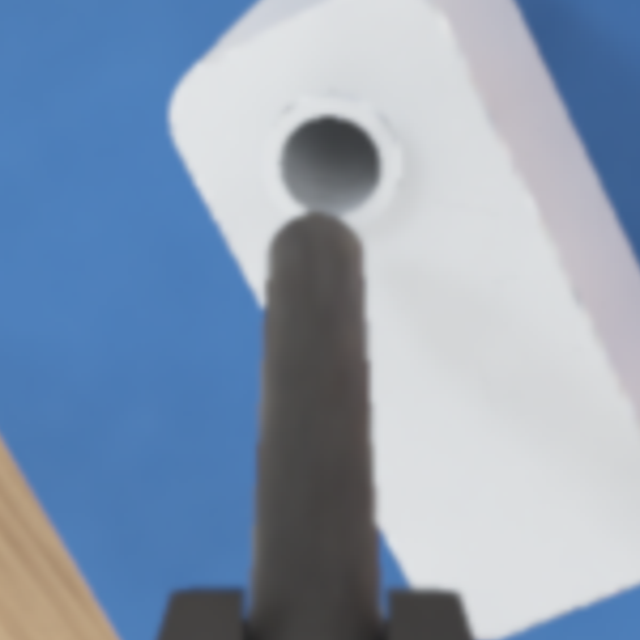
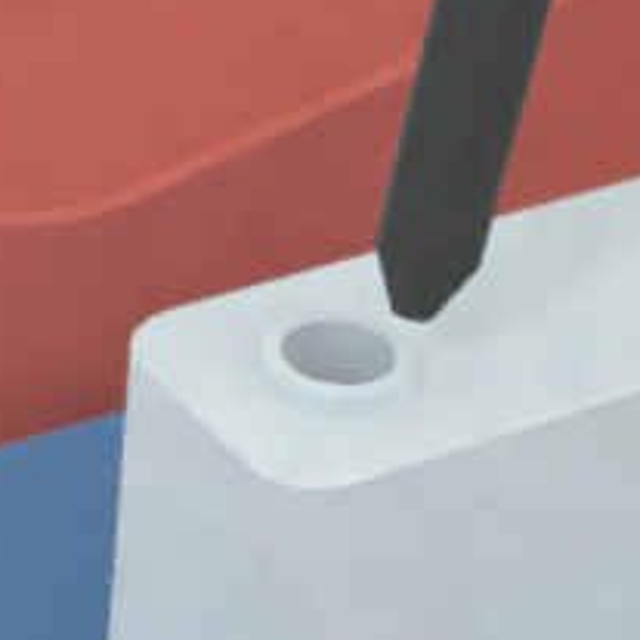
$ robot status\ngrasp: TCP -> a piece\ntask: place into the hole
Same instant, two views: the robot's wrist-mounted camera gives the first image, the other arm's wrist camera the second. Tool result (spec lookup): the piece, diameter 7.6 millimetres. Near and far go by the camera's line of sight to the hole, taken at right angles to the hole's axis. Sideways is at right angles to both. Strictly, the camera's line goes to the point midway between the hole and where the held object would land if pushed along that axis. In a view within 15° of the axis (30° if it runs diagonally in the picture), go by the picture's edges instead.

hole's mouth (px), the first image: (330, 166)
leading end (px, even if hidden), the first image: (315, 235)
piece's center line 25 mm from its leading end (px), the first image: (315, 373)
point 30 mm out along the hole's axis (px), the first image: (271, 271)
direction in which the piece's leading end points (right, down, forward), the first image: [0.00, -0.50, 0.87]
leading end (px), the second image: (412, 312)
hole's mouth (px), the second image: (338, 352)
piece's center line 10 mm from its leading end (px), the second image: (446, 179)
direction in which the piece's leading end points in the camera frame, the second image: [-0.15, 0.83, 0.53]
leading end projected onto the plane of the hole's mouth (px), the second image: (405, 357)
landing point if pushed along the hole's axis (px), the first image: (322, 222)

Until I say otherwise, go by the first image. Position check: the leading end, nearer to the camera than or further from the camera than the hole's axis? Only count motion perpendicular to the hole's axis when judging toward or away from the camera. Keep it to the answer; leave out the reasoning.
further

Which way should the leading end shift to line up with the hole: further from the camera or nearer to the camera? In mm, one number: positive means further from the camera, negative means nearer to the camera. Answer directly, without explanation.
-4

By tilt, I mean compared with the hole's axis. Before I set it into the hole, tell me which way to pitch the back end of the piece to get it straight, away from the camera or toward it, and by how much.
Toward the camera by 3°

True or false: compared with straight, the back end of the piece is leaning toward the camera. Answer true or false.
false

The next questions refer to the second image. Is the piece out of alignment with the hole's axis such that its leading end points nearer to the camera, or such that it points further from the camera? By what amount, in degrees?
9 degrees nearer
